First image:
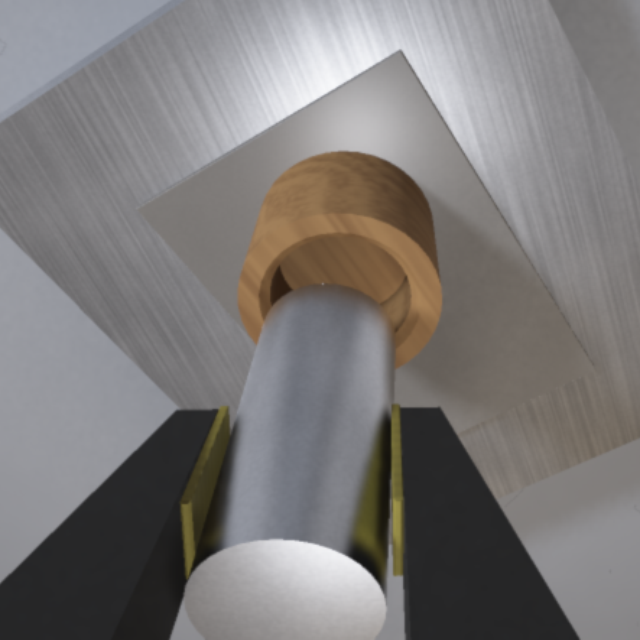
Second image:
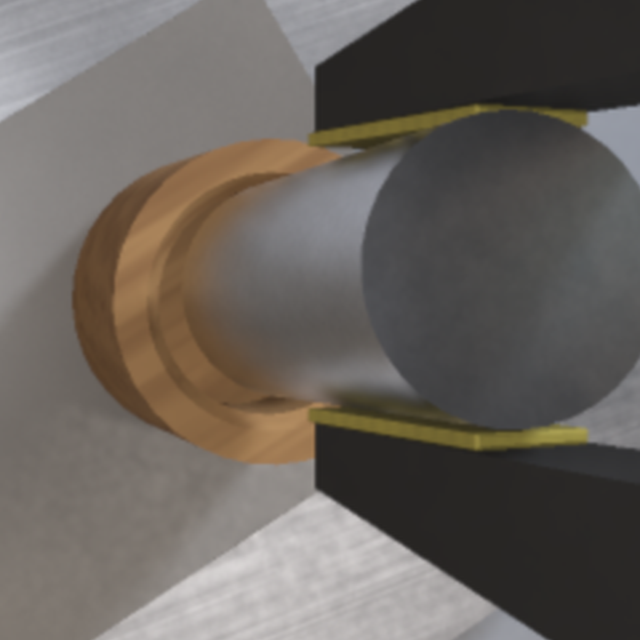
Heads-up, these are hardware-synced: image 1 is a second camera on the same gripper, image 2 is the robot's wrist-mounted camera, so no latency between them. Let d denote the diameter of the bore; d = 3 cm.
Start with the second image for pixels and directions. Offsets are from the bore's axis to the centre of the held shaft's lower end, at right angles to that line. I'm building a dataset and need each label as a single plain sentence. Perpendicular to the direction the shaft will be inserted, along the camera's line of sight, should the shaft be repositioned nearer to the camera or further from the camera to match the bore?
It should be repositioned further from the camera.
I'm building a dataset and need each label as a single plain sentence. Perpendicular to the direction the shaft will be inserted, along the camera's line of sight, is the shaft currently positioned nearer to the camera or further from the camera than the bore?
It is positioned nearer to the camera.
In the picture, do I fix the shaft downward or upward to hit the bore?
Fix it downward in the picture.
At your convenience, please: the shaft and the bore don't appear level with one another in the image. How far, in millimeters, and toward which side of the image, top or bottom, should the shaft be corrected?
Toward the bottom, 1.7 mm
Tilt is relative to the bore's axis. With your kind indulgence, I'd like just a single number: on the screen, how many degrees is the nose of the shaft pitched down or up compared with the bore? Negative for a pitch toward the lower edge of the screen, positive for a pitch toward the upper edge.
-2°
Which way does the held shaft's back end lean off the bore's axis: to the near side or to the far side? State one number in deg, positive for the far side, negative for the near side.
0
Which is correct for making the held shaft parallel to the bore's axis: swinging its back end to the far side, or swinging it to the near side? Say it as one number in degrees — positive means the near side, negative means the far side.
0
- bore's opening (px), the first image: (340, 303)
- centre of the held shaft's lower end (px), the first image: (329, 339)
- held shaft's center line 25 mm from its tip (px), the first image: (314, 430)
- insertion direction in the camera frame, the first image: [-0.03, -0.48, 0.88]
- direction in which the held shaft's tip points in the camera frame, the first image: [0.01, -0.47, 0.88]
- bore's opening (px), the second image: (273, 301)
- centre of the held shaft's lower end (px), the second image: (286, 289)
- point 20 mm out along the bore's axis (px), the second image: (327, 304)
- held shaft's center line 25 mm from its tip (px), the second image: (363, 282)
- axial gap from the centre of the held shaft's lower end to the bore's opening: 10.2 mm
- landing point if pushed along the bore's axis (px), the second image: (261, 288)
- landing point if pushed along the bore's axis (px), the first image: (332, 309)
